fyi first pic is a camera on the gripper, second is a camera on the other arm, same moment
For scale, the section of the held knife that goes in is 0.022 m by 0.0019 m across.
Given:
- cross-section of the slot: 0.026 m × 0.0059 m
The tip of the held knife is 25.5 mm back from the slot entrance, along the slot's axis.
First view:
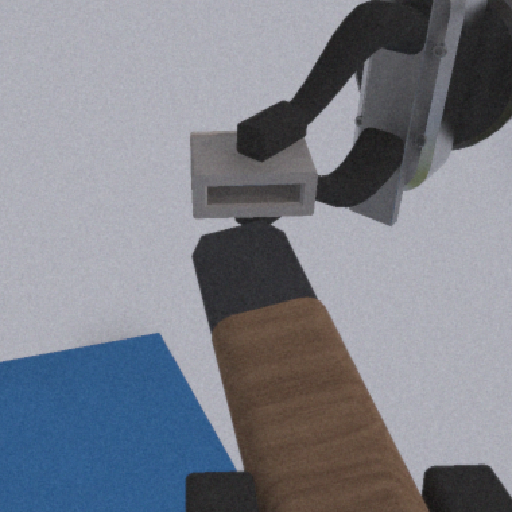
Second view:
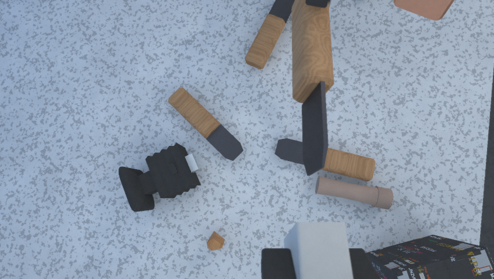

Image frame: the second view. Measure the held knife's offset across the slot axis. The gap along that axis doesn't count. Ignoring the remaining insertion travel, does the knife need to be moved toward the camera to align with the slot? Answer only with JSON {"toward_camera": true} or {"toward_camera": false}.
{"toward_camera": true}

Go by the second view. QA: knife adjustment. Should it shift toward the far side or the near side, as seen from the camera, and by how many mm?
Near side, 9.5 mm

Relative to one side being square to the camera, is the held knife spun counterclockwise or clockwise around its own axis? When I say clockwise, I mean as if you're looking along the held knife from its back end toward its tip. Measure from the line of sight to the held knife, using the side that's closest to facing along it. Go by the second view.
Counterclockwise

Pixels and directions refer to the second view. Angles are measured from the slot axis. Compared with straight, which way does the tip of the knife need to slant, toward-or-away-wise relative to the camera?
Toward the camera

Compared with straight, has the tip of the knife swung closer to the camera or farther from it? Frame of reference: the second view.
farther

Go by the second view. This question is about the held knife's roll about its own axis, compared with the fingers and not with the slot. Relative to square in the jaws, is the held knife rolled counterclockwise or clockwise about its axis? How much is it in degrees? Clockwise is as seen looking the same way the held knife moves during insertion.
Counterclockwise, 11.1°

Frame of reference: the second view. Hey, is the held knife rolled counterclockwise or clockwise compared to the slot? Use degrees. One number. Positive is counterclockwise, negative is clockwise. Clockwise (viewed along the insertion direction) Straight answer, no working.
11.0
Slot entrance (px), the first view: (254, 195)
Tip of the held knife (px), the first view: (232, 229)
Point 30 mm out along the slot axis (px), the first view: (267, 261)
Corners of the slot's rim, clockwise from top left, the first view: (207, 188), (301, 185), (300, 203), (207, 206)
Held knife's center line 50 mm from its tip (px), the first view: (286, 377)
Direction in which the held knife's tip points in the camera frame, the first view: [-0.13, -0.53, 0.84]
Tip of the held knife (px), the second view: (315, 171)
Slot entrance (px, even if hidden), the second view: (309, 232)
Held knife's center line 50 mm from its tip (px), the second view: (311, 69)
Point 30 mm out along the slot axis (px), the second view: (301, 153)
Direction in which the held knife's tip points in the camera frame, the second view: [-0.05, 0.93, -0.35]
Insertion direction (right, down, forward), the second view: [0.00, 0.89, -0.46]
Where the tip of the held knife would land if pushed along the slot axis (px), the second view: (322, 236)
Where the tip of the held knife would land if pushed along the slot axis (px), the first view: (224, 176)
